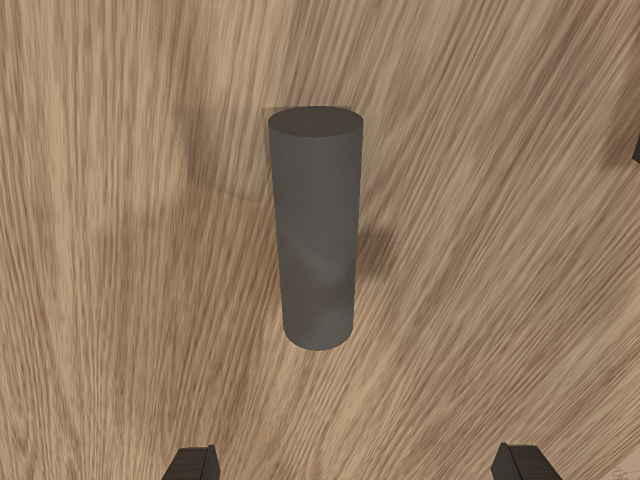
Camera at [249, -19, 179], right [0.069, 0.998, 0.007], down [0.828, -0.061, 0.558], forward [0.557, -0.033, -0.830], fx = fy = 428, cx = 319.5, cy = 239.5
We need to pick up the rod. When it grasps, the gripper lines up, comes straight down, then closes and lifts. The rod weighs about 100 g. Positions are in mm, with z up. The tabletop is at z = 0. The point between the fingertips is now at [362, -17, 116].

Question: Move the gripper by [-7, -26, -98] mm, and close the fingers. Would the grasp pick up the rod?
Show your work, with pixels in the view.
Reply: Open fingertips: [198, 240] and [363, 239]
Their height above the table: 17 mm
Way in: clear.
The fingers overlap it by 19 mm from their tips.
Width at the pads: 36 mm
Once gripped, the pads press on it head-on.
Weight: about 100 g
Center of mass: [317, 237], 1 mm horizontally from the middle of where it's gripped
The pads can hold that.
Answer: Yes
